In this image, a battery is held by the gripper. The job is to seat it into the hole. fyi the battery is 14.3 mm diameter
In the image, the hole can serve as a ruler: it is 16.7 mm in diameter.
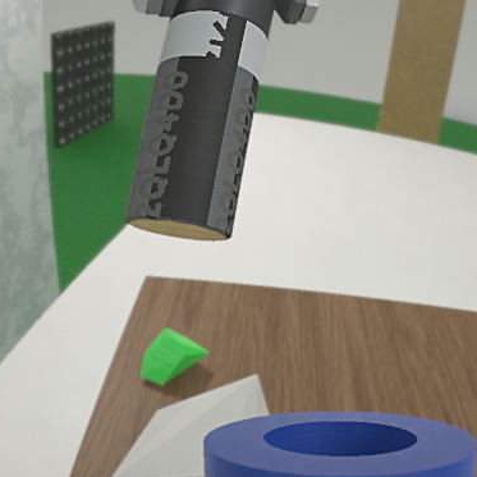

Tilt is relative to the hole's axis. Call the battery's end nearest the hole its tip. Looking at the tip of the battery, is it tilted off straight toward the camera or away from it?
Toward

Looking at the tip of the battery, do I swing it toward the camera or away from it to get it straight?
Away

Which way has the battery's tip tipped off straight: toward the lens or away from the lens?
Toward the lens, by 2°.

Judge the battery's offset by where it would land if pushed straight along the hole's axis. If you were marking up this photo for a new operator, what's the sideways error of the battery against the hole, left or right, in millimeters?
Left, 19 mm

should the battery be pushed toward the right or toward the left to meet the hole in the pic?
toward the right

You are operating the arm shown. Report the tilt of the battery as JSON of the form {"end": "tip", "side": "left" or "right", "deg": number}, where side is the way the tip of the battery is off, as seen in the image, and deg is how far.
{"end": "tip", "side": "left", "deg": 10}

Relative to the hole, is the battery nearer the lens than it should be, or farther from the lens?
Farther

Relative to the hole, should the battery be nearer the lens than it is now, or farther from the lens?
Nearer
